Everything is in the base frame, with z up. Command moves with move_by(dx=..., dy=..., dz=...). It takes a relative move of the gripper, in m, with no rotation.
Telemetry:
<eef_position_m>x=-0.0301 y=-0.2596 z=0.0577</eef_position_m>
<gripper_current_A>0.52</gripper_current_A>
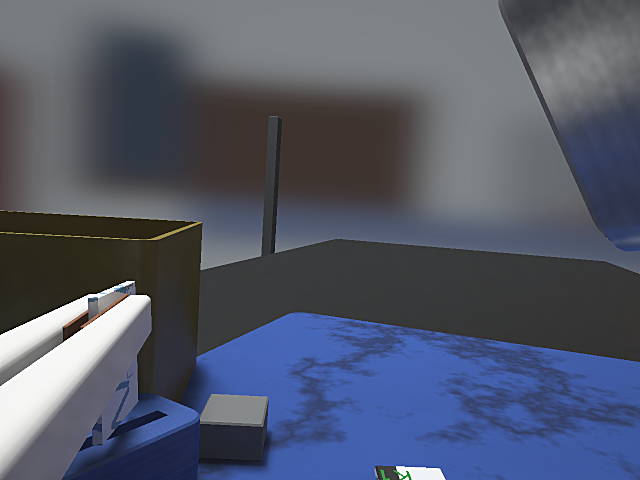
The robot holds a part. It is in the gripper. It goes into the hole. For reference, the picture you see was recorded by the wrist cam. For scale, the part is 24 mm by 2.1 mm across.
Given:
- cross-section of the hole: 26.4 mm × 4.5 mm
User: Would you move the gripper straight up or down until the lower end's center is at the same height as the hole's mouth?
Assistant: move_by(dx=0.0000, dy=0.0000, dz=-0.0039)
